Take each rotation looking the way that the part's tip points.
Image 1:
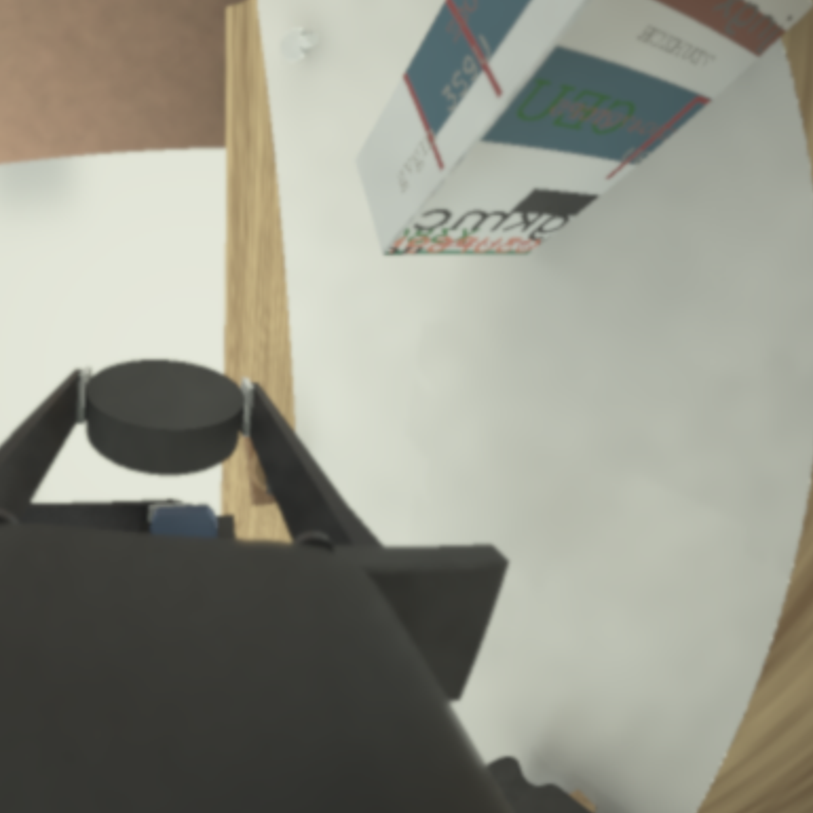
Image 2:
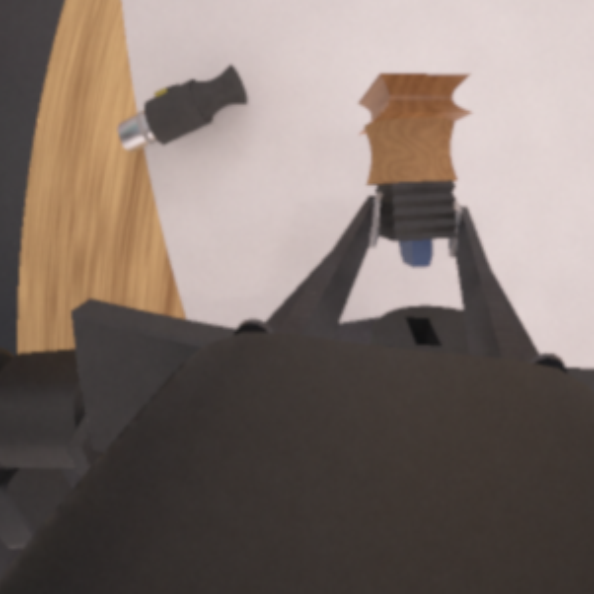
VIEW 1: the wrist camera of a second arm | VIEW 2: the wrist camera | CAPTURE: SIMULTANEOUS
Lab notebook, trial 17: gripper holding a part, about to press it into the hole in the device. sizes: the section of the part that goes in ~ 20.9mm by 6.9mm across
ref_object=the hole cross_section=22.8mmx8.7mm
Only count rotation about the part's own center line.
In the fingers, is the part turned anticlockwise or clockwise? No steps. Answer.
Anticlockwise
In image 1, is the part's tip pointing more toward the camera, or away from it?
Toward
